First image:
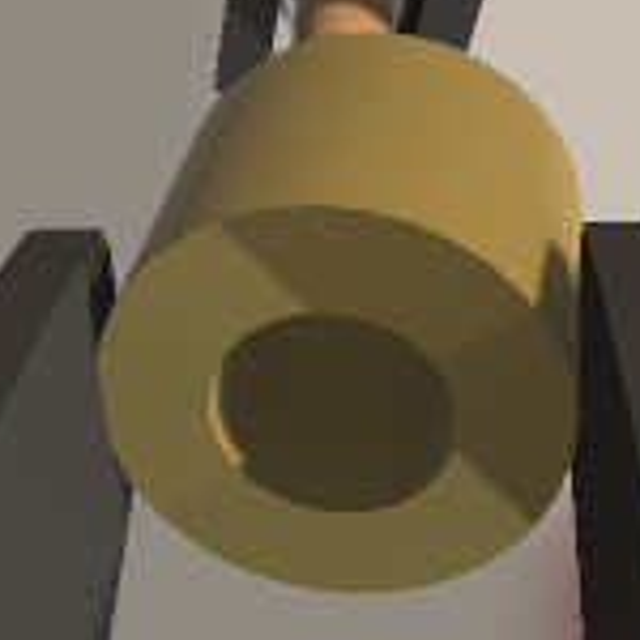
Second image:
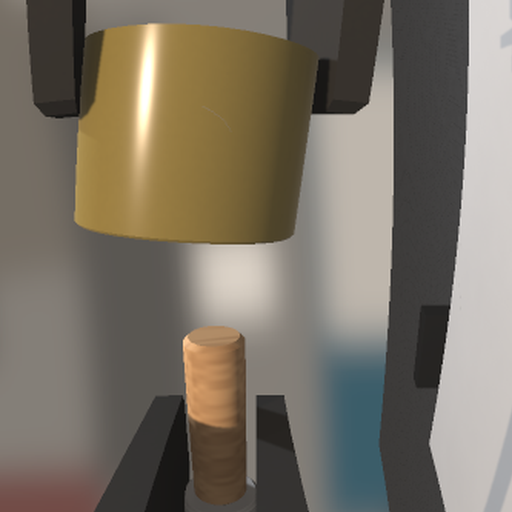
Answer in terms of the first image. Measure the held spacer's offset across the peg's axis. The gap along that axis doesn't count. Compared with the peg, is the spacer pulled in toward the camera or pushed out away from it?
Pushed out
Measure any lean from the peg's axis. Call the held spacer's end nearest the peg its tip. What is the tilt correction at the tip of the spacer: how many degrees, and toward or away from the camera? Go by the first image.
2° away from the camera
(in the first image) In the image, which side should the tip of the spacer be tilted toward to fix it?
Left
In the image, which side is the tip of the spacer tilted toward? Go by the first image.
Right
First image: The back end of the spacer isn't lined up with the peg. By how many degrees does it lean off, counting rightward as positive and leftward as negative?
-7°
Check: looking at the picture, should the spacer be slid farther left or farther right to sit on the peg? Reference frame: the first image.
Farther left
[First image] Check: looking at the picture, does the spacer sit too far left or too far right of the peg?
Too far right
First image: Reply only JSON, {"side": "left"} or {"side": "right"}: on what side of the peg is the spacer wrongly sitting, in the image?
{"side": "right"}
